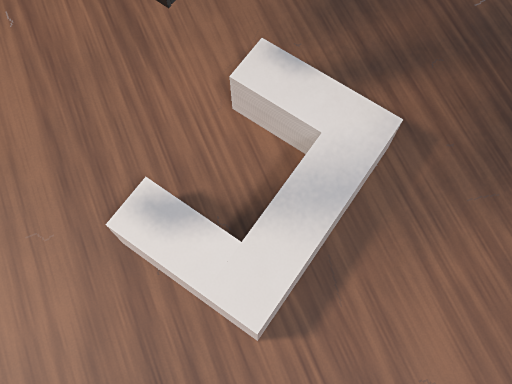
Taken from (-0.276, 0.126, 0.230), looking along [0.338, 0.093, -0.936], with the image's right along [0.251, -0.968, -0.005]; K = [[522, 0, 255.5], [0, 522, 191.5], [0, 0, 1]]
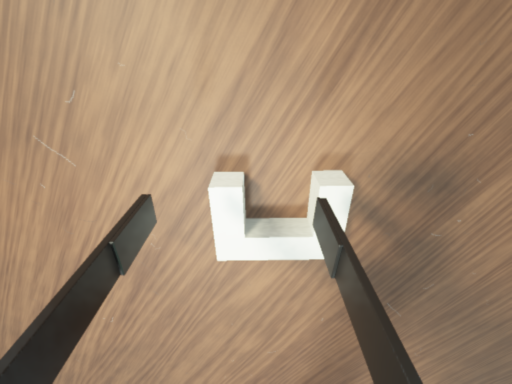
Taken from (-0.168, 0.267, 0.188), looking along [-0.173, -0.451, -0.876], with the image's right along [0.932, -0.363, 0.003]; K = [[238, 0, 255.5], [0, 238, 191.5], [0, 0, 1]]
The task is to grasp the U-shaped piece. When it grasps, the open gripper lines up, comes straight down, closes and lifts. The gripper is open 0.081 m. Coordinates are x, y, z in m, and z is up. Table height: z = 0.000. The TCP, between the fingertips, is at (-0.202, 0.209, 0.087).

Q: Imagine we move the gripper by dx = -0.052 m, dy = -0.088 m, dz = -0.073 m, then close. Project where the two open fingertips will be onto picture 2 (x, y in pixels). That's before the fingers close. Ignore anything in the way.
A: (186, 254) and (269, 255)

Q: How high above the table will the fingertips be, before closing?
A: 0.013 m

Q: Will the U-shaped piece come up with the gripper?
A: No

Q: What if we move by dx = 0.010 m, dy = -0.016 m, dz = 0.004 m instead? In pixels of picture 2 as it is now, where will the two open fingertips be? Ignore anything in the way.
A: (184, 230) and (341, 233)

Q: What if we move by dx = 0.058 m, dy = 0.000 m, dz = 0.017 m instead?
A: (262, 186) and (461, 190)

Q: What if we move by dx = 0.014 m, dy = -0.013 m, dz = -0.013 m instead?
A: (196, 205) and (338, 208)

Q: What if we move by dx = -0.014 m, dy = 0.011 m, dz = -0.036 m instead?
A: (147, 170) and (276, 172)

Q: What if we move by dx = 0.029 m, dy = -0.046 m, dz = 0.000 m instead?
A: (242, 255) and (383, 257)

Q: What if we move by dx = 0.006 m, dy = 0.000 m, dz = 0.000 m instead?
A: (165, 204) and (326, 207)

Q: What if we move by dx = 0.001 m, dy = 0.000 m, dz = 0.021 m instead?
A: (137, 234) and (325, 237)

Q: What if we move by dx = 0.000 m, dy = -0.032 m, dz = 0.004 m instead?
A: (184, 257) and (330, 259)
